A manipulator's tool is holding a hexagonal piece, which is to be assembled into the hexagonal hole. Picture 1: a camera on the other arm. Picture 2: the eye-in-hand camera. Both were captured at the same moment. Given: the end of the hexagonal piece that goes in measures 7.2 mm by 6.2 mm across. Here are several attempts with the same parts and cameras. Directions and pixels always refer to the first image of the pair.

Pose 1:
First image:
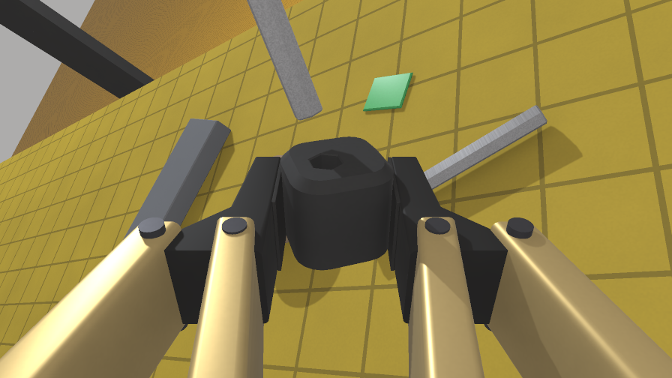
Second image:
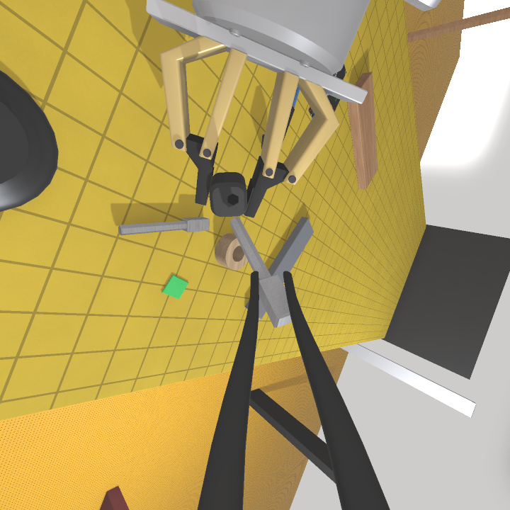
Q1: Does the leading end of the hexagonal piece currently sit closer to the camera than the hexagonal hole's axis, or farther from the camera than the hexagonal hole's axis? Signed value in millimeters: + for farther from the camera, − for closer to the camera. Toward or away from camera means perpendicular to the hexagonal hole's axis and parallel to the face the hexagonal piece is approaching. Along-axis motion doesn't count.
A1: 11
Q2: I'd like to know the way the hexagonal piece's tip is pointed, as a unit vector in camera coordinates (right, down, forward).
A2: [0.34, 0.85, 0.39]

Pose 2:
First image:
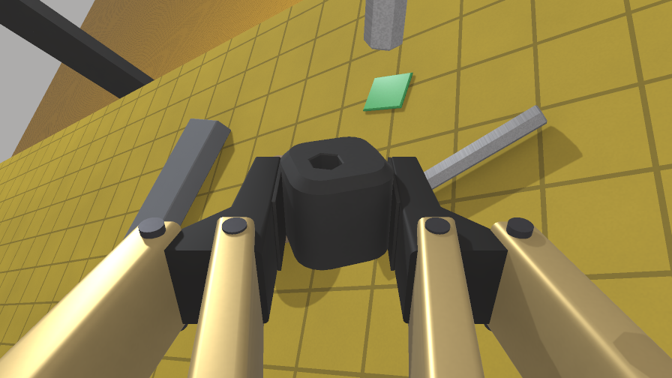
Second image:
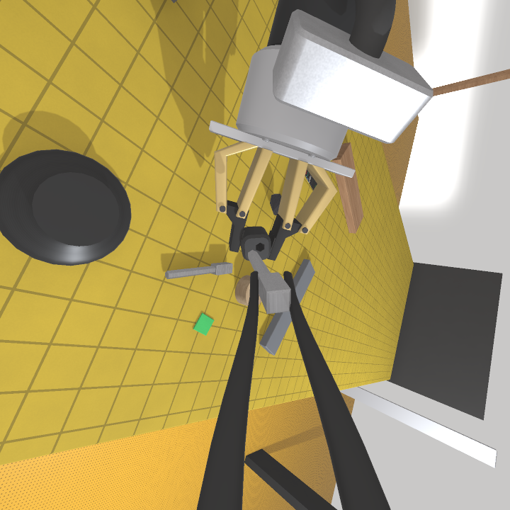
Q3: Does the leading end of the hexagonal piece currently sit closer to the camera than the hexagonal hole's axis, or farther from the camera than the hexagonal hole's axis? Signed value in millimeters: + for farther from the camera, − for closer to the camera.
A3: -3
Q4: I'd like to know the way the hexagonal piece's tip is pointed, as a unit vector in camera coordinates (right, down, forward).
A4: [-0.02, 0.76, 0.65]

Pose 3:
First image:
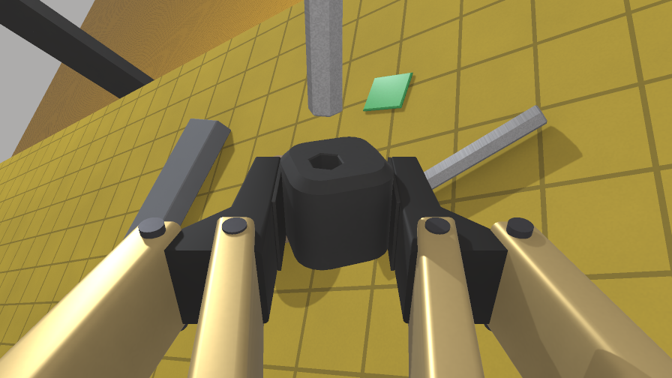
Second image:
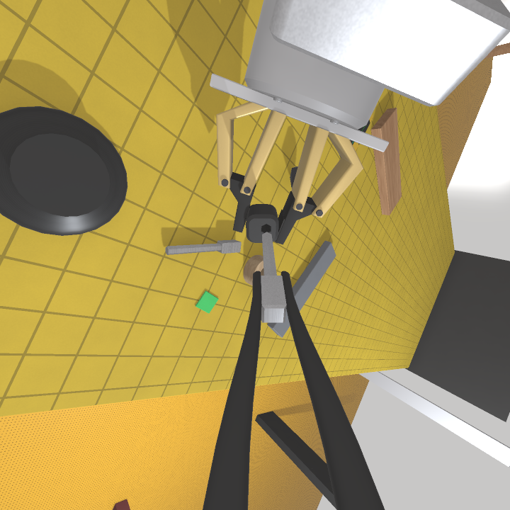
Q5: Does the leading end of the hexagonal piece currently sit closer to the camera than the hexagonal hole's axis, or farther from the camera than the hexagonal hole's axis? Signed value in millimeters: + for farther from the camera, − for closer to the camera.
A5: 0
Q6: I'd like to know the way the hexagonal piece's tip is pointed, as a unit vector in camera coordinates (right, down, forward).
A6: [0.00, 0.85, 0.53]

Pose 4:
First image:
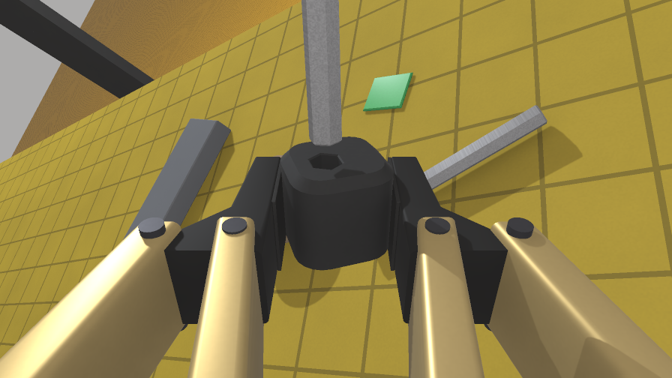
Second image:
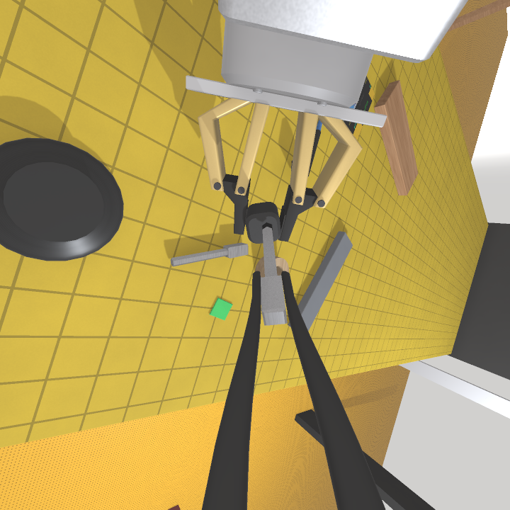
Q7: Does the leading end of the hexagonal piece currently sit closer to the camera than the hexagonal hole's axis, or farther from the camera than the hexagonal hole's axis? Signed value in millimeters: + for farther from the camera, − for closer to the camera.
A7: 0
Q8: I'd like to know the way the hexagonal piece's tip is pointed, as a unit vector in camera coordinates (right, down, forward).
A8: [0.03, 0.89, 0.45]

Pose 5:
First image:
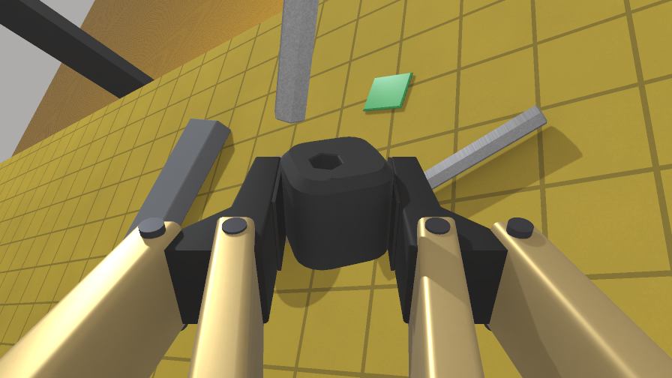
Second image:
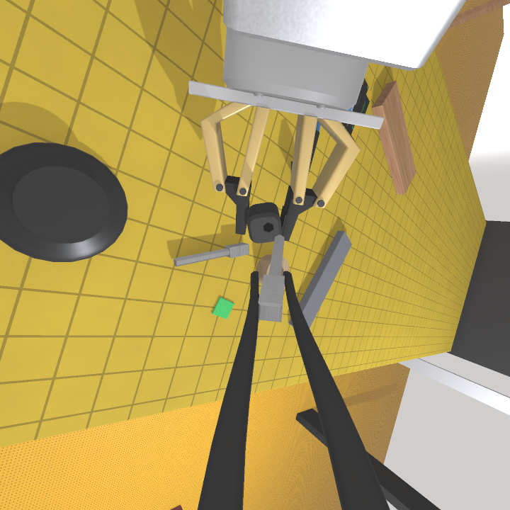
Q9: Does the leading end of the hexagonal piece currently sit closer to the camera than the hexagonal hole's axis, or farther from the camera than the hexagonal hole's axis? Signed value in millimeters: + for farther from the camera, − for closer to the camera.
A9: 3
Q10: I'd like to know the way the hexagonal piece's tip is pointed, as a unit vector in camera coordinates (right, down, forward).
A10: [-0.14, 0.83, 0.53]
